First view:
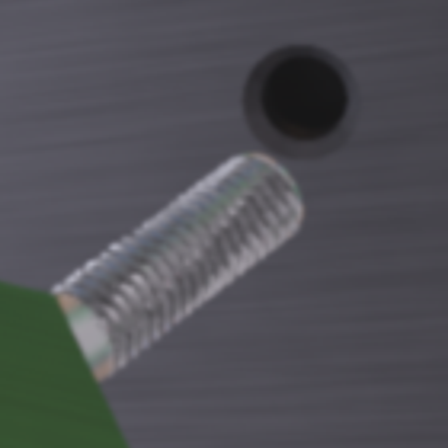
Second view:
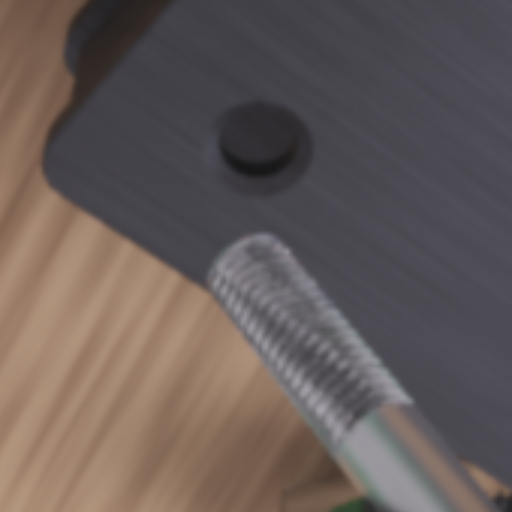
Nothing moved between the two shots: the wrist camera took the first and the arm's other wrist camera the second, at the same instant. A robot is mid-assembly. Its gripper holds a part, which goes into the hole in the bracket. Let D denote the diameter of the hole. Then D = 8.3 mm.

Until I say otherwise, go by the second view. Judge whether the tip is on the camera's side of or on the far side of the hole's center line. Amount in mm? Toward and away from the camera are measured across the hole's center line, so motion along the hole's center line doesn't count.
Camera's side, 2 mm
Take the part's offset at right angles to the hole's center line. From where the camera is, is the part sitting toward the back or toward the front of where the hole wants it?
front
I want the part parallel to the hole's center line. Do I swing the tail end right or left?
Left
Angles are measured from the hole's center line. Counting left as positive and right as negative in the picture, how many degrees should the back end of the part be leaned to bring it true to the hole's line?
28°
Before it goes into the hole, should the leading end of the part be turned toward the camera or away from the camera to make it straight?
away
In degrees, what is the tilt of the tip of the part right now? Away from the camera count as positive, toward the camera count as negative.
-13°
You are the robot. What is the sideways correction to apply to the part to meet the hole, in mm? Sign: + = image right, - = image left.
+2 mm
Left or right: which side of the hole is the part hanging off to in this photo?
left
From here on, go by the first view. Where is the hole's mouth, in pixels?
(301, 103)
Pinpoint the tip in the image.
(266, 193)
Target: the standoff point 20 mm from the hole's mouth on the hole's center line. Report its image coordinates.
(253, 172)
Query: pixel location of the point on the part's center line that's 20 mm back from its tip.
(101, 317)
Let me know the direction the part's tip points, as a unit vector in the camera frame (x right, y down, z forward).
[0.71, -0.54, 0.46]
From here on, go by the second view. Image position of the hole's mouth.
(258, 150)
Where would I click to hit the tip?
(245, 267)
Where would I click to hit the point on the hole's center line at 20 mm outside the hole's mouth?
(261, 251)
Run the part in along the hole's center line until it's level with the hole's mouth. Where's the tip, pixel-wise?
(243, 136)
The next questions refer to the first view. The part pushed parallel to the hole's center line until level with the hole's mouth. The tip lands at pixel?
(324, 103)
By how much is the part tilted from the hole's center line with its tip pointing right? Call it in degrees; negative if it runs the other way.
26
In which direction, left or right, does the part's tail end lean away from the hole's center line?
Left
